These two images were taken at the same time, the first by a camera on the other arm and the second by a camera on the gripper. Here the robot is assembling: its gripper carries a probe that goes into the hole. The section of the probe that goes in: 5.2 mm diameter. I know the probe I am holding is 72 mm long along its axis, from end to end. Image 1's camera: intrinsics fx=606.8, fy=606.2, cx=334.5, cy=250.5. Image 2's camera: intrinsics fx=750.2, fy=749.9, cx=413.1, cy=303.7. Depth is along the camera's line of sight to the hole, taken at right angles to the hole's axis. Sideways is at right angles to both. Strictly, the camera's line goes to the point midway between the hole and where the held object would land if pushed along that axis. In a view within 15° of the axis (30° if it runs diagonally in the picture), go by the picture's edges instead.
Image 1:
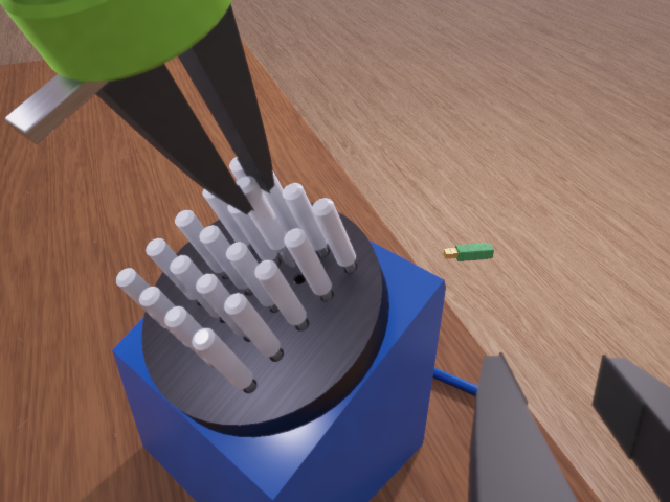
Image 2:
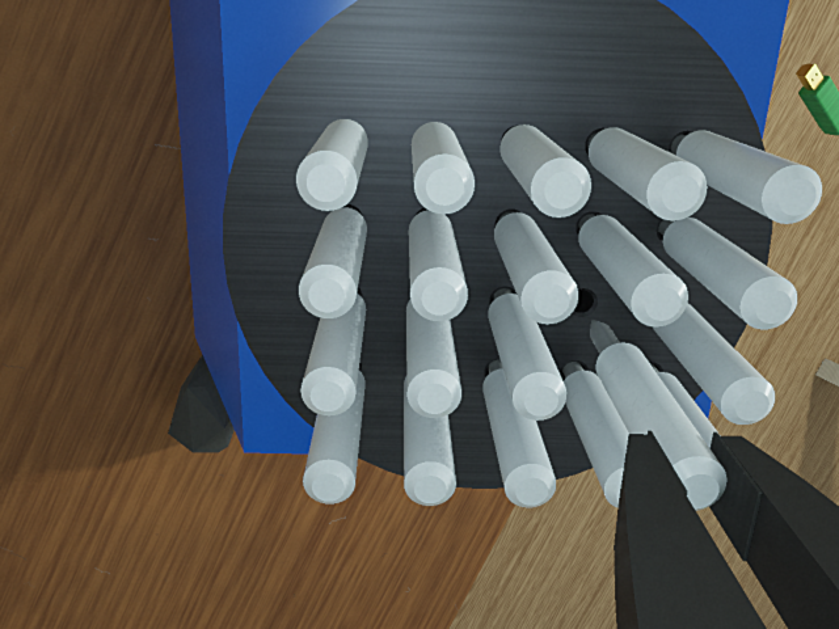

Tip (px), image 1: [294, 268]
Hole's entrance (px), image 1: [299, 278]
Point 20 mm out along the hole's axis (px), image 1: [287, 258]
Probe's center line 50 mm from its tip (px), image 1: [260, 211]
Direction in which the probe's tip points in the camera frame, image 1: [0.26, 0.55, 0.79]
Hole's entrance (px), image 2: [582, 302]
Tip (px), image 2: [592, 320]
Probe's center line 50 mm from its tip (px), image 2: [656, 423]
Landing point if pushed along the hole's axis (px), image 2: [582, 305]
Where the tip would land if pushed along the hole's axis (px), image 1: [300, 278]
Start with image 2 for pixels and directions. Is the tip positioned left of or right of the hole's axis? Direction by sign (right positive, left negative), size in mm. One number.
0
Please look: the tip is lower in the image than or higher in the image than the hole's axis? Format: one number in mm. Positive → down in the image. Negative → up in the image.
+1
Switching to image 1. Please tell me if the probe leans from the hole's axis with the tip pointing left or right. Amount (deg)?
0 degrees
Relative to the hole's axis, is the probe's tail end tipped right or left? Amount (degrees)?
0 degrees
